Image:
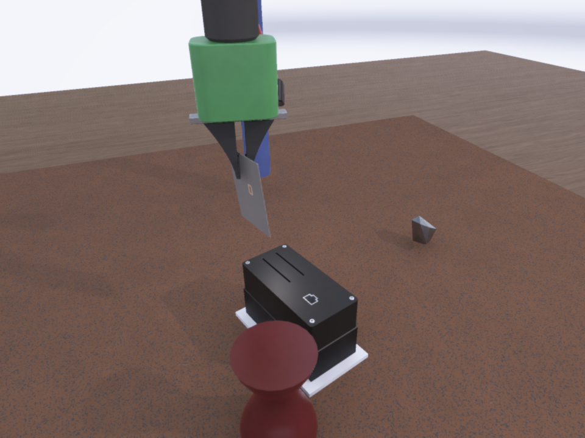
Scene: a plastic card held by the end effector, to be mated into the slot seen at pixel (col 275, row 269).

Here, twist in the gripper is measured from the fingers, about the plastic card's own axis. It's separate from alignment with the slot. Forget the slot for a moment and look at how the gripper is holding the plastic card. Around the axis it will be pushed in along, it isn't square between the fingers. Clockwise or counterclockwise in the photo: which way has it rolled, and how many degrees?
counterclockwise, 29 degrees
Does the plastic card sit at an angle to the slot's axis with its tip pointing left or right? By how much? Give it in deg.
right, 5°
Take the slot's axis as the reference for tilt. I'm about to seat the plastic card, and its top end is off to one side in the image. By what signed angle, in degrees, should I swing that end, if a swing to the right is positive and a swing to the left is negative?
5°
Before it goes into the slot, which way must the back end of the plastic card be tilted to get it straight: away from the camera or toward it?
The back end must be tilted 5° away from the camera.
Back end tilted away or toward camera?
toward
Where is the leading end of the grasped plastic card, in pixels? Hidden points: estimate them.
(255, 226)
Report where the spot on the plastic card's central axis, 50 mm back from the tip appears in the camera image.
(247, 186)
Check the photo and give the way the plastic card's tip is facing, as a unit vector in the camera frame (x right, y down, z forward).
[0.09, 0.79, 0.60]
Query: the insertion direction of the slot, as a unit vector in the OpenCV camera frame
[0.02, 0.85, 0.52]
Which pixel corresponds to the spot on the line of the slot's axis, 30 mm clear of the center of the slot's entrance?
(274, 247)
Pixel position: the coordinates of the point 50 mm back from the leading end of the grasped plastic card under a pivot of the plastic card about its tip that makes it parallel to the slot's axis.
(252, 184)
